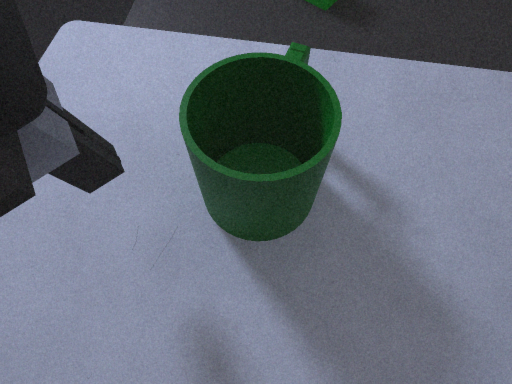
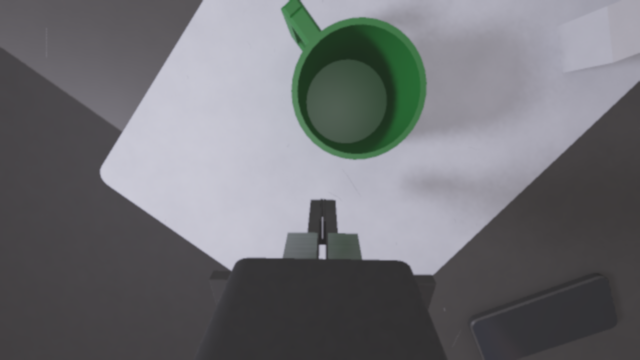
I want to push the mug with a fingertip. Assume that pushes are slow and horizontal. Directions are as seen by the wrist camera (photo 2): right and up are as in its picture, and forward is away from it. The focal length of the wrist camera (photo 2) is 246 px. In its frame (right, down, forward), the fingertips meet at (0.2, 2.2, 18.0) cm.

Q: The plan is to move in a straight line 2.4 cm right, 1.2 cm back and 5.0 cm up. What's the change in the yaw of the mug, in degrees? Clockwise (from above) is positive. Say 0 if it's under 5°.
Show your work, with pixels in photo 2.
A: The push goes from (322, 210) to (358, 138).
In photo 2, it goes mostly up.
The center of mass is at (345, 93). Projected to the push's height, it's at (348, 88).
The push's line passes right of the center of mass.
Pushing up, right of the center of mass, turns it counterclockwise.
Answer: -14
